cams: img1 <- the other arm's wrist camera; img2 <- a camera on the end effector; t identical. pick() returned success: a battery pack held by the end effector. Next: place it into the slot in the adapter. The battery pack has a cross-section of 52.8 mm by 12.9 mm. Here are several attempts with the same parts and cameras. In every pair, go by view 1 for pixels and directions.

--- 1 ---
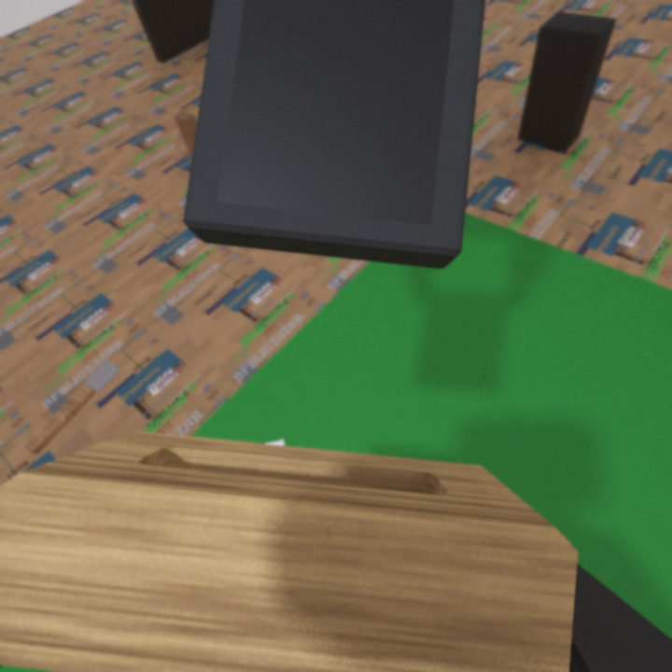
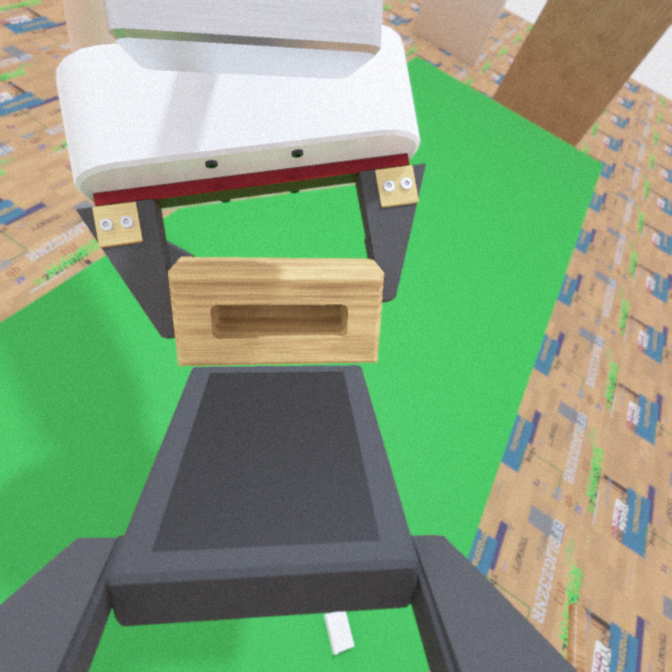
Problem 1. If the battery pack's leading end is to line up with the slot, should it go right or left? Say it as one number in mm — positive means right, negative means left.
-1.0
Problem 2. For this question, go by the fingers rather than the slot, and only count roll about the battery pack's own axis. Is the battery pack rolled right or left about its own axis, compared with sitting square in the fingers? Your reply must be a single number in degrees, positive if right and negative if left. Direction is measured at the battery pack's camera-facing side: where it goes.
+4
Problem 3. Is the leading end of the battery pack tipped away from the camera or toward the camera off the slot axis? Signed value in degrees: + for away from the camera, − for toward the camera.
-2
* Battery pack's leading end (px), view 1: (321, 249)
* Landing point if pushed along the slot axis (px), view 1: (301, 463)

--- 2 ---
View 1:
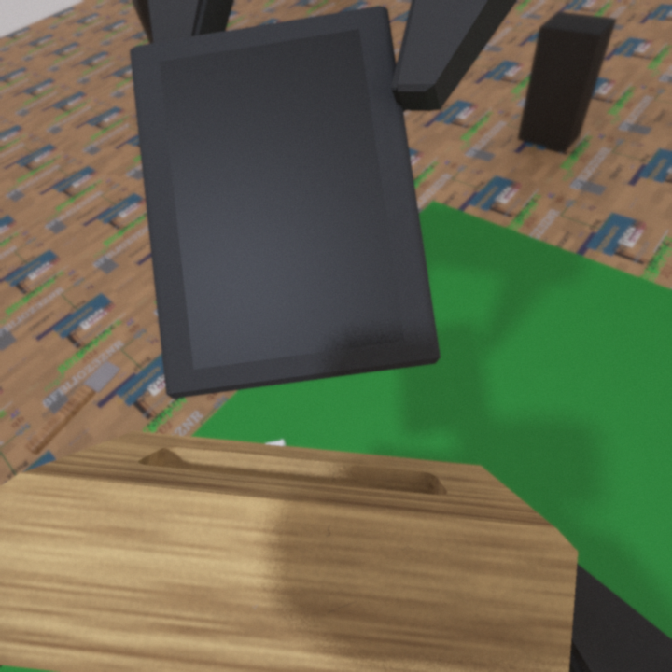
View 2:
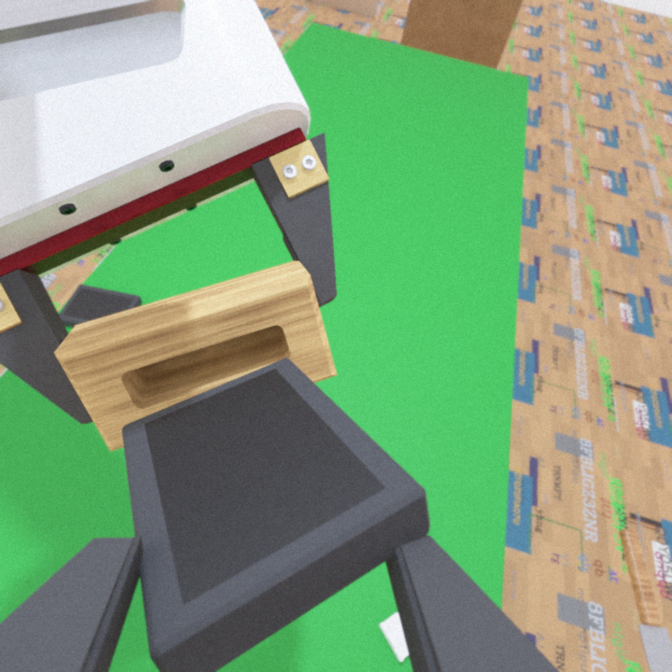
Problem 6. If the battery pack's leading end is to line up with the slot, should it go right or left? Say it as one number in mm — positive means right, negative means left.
-0.3
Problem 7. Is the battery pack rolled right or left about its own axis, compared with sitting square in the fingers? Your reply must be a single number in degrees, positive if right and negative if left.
+19
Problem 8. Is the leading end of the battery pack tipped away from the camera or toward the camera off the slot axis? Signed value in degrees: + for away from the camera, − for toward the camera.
-3
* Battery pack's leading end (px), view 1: (305, 380)
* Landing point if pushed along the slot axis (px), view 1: (297, 460)

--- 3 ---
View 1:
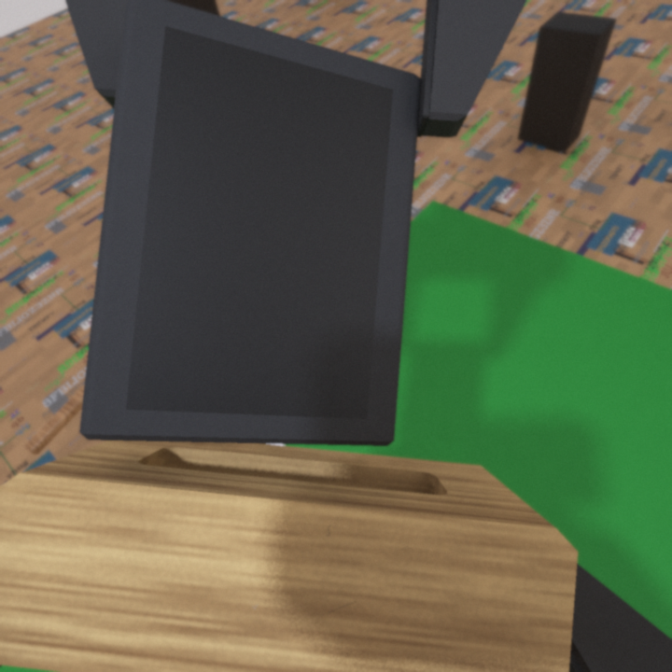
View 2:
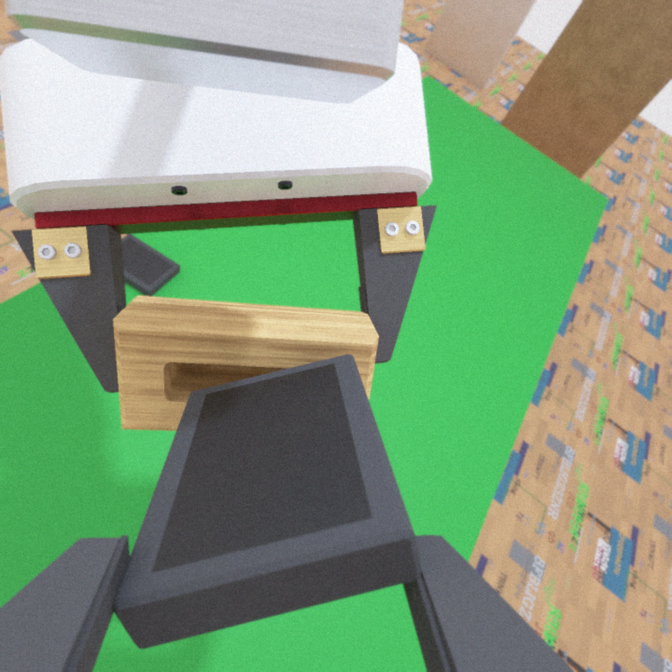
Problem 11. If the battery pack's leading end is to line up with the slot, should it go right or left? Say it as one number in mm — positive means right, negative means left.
+8.9
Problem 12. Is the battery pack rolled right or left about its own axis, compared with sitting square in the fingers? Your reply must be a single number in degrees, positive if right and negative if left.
+18
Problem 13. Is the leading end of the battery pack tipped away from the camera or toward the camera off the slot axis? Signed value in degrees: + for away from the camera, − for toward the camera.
-1
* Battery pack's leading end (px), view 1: (249, 437)
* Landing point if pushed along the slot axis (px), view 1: (245, 467)
